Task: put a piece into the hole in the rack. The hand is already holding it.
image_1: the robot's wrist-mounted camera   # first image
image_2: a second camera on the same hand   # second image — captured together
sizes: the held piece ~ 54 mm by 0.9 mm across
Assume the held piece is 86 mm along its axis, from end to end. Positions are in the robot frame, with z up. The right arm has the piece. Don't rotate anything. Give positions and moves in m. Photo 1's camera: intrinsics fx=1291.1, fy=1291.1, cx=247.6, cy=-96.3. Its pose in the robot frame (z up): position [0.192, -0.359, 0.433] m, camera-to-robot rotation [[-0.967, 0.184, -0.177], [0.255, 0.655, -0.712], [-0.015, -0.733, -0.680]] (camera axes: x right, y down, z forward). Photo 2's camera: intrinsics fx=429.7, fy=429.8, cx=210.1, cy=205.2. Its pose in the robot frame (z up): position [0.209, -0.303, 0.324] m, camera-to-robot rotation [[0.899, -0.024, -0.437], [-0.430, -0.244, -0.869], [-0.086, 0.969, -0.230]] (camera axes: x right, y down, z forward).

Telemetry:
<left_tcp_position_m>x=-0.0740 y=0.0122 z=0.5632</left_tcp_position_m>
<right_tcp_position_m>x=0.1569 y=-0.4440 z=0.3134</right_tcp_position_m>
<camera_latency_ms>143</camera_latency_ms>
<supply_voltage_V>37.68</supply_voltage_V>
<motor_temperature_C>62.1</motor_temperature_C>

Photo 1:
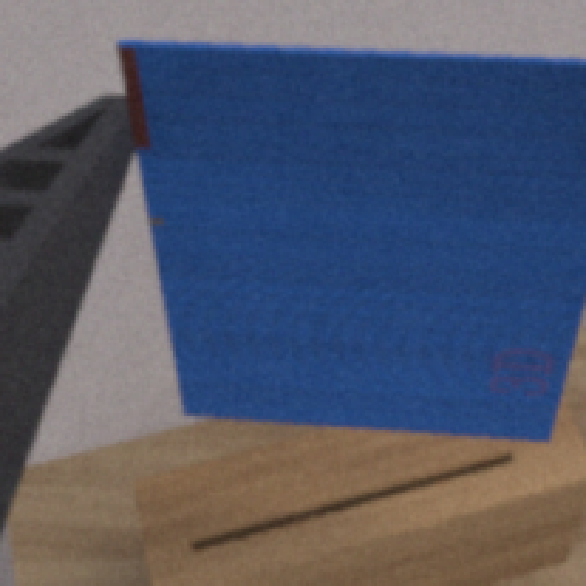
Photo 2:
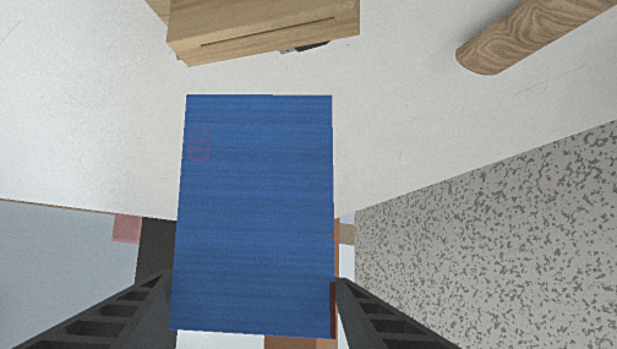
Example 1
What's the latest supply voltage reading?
37.68 V
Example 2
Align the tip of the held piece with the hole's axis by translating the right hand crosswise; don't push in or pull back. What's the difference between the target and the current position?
x=0.0000 y=-0.0001 z=0.0000
